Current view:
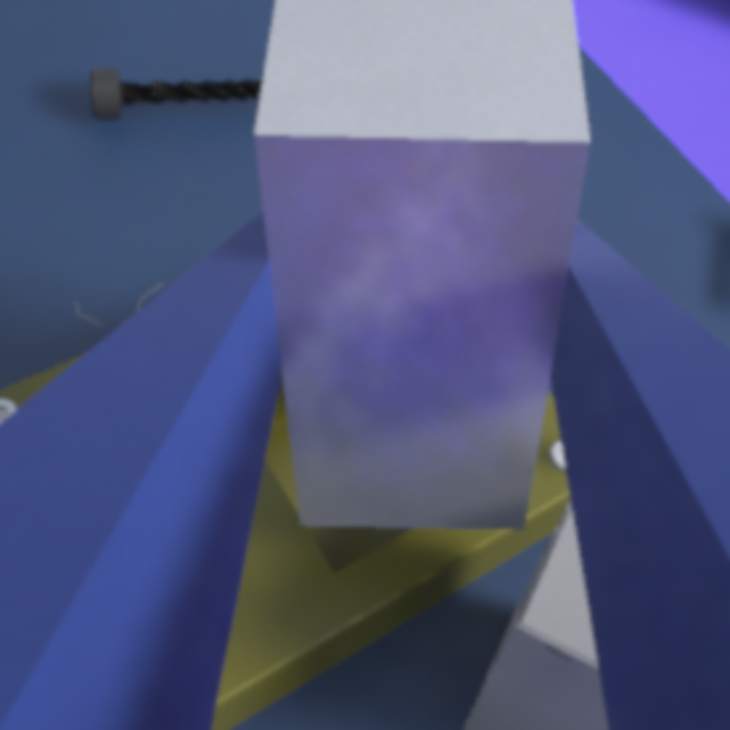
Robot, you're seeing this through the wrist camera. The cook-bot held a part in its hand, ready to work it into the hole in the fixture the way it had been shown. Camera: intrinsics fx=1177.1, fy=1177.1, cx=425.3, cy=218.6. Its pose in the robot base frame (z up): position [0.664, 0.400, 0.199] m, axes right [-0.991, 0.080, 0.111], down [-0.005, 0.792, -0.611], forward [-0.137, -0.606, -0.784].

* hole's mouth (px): (371, 434)
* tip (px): (414, 431)
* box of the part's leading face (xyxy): [300, 344, 524, 529]
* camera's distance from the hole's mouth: 20.6 cm
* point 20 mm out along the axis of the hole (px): (380, 375)
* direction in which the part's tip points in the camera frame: [-0.02, 0.68, 0.73]
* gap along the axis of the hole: 1.67 cm
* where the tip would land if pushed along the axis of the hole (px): (403, 478)
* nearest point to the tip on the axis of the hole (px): (379, 386)
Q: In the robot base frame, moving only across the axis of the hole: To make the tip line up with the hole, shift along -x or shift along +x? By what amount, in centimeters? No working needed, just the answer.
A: 0.50 cm +x
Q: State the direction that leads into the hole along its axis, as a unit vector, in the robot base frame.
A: [0.00, 0.00, -1.00]
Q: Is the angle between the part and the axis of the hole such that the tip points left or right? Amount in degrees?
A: 6 degrees right
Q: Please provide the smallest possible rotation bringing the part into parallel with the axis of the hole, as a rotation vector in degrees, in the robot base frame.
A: [-5, -5, 0]
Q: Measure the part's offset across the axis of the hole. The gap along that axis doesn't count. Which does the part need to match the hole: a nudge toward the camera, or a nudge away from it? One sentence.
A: It needs a nudge away from the camera.
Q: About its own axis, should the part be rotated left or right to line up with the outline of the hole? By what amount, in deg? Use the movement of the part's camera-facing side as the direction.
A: 34 degrees right
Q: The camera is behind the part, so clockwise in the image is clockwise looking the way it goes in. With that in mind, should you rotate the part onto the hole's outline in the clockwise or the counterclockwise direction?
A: Rotate it in the counterclockwise direction.
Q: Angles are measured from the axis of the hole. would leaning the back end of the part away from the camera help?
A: no
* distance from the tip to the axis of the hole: 0.96 cm
